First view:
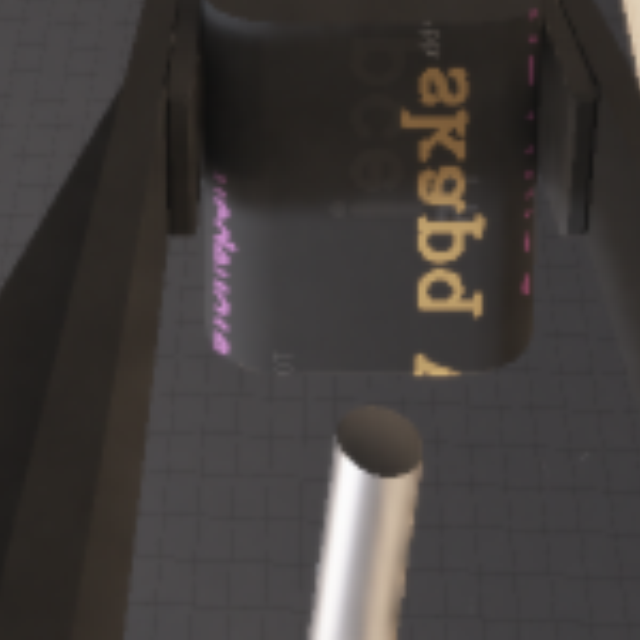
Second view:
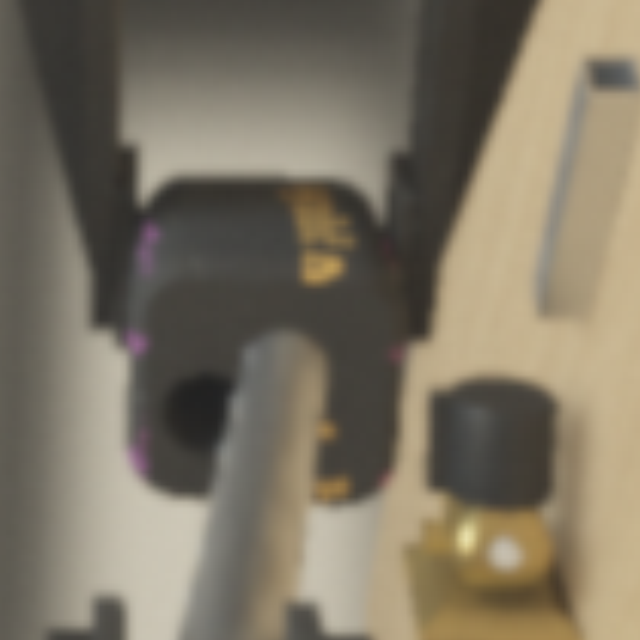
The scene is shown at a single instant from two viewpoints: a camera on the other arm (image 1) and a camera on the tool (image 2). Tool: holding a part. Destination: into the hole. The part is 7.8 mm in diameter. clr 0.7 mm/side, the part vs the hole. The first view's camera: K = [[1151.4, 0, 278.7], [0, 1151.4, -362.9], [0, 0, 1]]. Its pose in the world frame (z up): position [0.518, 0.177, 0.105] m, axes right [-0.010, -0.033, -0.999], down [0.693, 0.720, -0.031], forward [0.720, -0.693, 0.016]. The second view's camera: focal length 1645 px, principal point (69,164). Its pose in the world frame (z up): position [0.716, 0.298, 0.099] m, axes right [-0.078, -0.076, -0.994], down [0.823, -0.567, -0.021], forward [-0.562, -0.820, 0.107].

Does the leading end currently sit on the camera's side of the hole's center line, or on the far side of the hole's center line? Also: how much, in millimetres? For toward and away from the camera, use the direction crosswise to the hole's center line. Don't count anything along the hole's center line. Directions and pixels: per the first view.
camera's side, 9 mm
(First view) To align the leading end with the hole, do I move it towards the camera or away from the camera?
away
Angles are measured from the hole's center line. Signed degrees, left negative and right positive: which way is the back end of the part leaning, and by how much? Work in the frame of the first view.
-7°
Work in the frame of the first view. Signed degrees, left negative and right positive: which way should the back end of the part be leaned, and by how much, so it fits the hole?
+7°
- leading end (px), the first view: (379,440)
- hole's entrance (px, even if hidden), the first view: (298,260)
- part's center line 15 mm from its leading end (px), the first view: (359,589)
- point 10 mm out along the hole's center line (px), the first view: (297,355)
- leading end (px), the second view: (285,369)
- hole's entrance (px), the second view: (205,413)
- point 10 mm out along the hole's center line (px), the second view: (205,456)
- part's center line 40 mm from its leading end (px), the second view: (245,586)
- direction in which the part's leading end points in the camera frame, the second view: [0.19, -0.27, 0.94]
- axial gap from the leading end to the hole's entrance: 11 mm
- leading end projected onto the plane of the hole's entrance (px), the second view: (280,328)
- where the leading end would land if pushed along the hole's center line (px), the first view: (380,331)
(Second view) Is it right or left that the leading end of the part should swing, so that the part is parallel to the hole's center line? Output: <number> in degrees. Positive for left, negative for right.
+7
